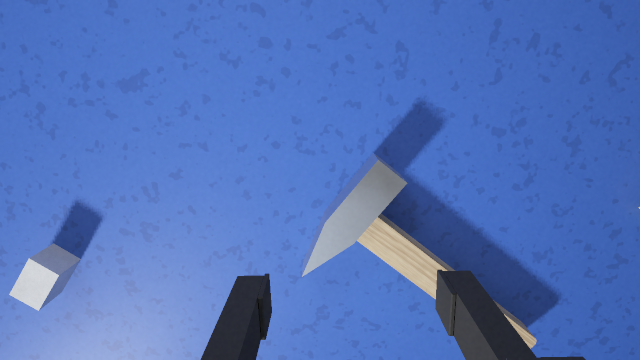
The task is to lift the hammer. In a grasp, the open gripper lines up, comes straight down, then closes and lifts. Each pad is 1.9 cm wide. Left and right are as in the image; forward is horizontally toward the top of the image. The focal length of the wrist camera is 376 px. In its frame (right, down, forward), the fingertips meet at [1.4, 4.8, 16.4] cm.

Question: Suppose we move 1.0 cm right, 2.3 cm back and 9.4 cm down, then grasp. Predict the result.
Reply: A finger hits the hammer on the way in.

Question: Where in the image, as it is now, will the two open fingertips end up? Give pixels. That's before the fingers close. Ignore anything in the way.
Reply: [305, 248] and [409, 246]

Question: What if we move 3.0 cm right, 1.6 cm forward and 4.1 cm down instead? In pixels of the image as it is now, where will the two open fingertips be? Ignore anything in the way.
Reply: [337, 223] and [473, 220]

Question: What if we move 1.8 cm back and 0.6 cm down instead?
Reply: [273, 319] and [429, 316]

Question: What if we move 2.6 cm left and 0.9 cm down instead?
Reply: [217, 281] and [373, 278]

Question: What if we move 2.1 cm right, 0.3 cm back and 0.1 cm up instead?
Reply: [317, 301] and [484, 297]

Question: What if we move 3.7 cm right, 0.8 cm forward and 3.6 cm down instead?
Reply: [349, 242] and [488, 239]

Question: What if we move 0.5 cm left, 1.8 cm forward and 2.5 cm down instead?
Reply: [267, 232] and [414, 228]
